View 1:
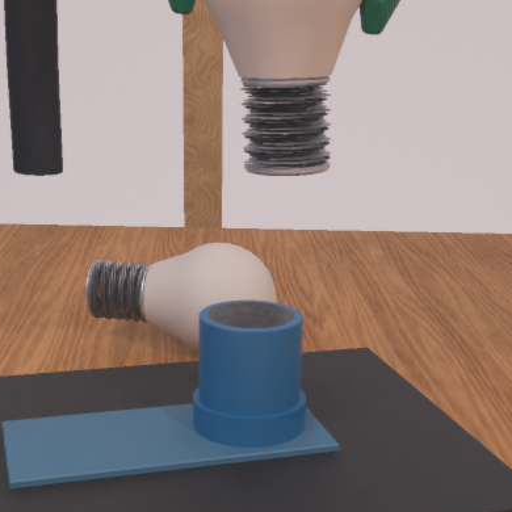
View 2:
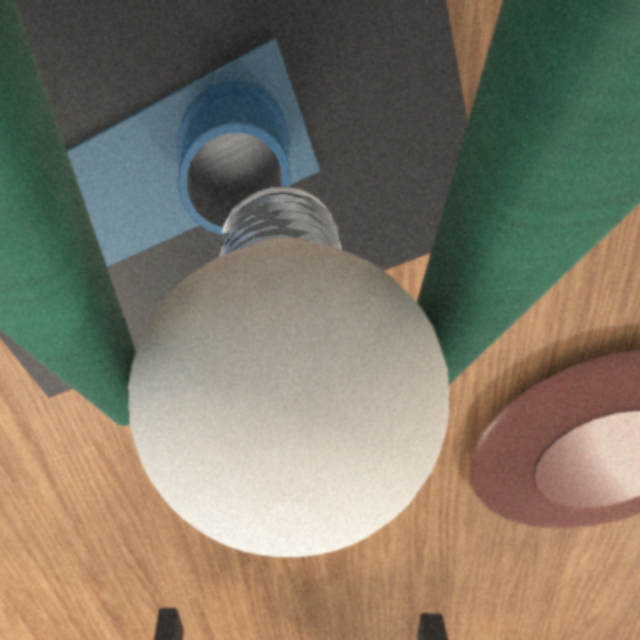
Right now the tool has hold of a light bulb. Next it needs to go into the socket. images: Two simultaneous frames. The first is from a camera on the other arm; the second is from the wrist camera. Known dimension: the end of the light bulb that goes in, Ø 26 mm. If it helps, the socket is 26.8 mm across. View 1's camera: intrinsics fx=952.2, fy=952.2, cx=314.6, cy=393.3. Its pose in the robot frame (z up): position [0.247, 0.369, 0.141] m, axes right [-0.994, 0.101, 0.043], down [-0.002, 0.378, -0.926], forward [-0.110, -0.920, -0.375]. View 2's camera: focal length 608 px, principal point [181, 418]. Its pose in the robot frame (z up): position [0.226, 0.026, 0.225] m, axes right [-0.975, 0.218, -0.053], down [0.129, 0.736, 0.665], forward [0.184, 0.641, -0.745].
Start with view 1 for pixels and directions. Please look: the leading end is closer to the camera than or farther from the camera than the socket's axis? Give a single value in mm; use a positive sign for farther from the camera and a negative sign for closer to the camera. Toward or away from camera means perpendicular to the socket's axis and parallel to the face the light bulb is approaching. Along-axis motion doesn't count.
+2.1

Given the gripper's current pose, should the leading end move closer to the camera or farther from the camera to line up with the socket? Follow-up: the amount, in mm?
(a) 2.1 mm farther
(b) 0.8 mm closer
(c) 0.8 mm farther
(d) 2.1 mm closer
d

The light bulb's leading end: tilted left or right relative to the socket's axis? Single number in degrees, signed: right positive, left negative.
+3

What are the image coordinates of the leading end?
[287, 169]

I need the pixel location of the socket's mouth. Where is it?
[251, 314]

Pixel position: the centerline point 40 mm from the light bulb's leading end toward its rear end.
[283, 21]

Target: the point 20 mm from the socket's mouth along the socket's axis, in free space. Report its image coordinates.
[252, 250]

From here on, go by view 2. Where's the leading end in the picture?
[278, 240]

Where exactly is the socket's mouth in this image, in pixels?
[233, 182]

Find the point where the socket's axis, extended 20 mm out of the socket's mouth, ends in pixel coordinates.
[234, 212]

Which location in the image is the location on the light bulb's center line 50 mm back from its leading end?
[281, 378]

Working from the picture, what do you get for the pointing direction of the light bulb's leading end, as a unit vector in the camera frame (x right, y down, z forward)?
[0.11, -0.66, 0.74]

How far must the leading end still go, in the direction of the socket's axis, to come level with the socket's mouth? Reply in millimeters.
43.7 mm

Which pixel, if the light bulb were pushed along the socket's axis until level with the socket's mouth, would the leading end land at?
[268, 170]

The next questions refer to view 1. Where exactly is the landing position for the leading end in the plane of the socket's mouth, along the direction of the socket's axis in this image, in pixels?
[282, 313]
